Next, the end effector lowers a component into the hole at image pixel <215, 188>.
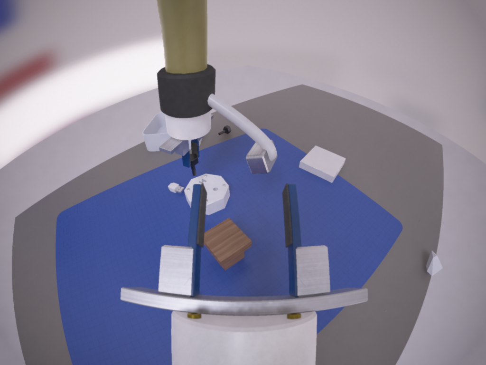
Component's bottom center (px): [194, 174]
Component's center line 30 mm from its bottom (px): [191, 159]
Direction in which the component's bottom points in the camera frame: [0.03, 0.75, 0.66]
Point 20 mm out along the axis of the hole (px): [214, 179]
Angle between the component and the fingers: 6.7°
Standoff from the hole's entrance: 25.6 mm
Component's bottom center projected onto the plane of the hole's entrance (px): [197, 186]

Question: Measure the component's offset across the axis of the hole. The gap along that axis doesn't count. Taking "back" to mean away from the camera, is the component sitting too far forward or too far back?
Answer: too far back

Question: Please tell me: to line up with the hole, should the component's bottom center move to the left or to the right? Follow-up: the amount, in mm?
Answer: Right, 28.8 mm

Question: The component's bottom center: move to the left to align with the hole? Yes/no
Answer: No

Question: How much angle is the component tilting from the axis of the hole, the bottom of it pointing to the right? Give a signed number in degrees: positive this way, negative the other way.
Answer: 0.2
